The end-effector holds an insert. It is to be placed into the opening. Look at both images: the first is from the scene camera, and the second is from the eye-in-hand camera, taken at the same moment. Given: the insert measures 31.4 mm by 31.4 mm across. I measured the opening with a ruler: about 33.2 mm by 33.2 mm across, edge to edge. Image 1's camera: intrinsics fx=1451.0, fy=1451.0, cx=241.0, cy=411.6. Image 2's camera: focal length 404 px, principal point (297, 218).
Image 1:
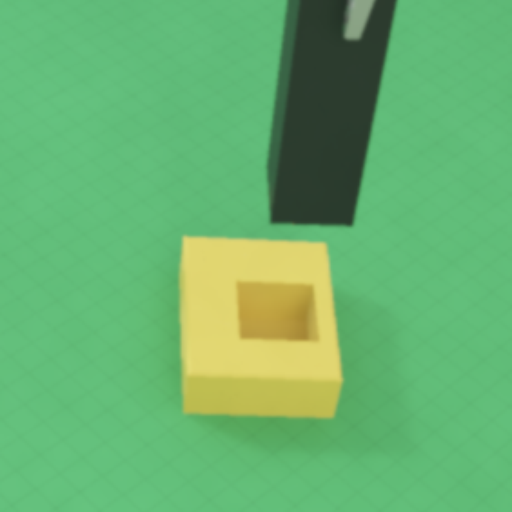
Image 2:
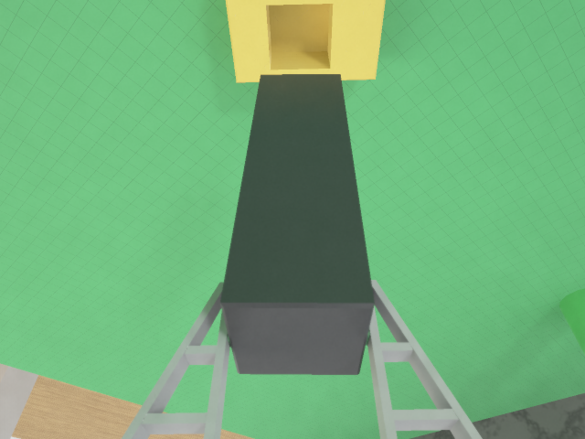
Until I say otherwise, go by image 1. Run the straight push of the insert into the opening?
Not yet. Shift the insert 4 mm to the left. Then guide it straight in.
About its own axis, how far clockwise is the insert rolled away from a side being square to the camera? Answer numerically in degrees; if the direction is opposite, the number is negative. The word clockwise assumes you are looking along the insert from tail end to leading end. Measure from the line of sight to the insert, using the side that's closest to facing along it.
-9.9
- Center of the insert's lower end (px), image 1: (308, 197)
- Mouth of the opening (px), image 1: (277, 311)
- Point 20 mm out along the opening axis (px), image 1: (283, 277)
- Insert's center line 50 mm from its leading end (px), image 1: (325, 94)
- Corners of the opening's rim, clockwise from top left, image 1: (235, 280), (313, 284), (319, 342), (239, 339)
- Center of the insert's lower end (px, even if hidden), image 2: (300, 109)
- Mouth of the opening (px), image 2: (299, 38)
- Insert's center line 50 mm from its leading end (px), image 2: (299, 185)
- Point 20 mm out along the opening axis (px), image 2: (300, 55)
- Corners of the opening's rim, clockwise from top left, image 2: (265, 5), (333, 3), (330, 68), (270, 69)
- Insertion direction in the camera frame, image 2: [-0.01, -0.71, 0.70]
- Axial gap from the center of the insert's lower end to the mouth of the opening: 64 mm
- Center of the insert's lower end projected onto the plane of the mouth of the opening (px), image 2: (298, 46)
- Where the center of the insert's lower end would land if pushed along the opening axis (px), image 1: (287, 312)
